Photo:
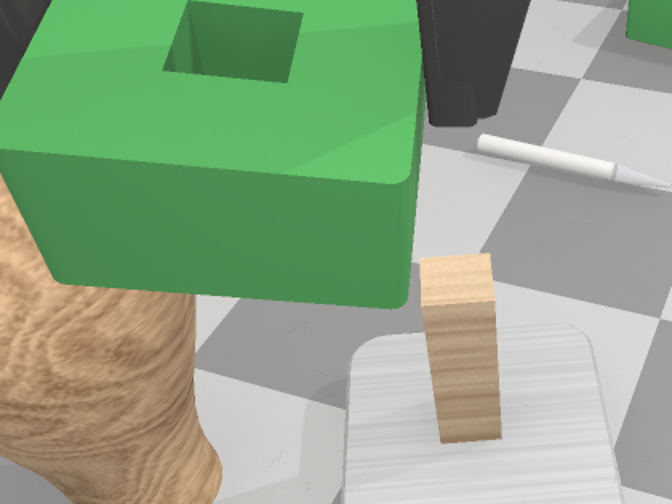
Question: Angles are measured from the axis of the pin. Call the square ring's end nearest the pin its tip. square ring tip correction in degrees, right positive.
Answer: 6

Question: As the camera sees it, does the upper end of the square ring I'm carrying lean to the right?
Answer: Yes

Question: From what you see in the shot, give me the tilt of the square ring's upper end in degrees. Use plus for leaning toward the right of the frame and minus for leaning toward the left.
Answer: 6°

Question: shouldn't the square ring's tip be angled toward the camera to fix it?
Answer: yes

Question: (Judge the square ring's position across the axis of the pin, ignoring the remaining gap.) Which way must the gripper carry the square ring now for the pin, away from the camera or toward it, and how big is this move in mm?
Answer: Away from the camera, 12 mm.

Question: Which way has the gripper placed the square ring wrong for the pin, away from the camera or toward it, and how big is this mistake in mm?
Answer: Toward the camera, 12 mm.

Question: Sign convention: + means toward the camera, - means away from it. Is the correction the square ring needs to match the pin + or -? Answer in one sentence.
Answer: The correction is -.

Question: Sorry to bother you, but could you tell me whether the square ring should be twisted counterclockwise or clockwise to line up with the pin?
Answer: Counterclockwise

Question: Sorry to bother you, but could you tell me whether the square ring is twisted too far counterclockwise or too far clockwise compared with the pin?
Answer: Clockwise

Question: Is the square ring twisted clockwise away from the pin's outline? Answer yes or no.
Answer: Yes

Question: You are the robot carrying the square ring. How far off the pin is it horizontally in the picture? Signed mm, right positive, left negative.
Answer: -26 mm

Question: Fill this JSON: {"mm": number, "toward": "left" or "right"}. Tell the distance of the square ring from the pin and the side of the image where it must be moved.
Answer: {"mm": 26, "toward": "right"}

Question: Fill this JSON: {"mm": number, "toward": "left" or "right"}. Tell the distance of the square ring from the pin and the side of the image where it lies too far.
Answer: {"mm": 26, "toward": "left"}
